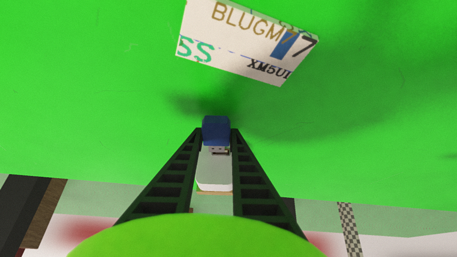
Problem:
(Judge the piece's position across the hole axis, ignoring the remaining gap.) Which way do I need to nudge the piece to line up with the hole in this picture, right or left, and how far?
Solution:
Right, 3.1 mm
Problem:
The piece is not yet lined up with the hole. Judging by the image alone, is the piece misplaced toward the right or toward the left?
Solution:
Toward the left
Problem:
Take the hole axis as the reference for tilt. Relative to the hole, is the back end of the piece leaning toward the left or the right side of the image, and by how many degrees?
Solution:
Toward the right side, 4.3 degrees
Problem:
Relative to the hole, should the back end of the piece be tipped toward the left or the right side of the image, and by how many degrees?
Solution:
Toward the left side, 4.3 degrees
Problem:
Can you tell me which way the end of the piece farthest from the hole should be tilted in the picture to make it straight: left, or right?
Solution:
Left
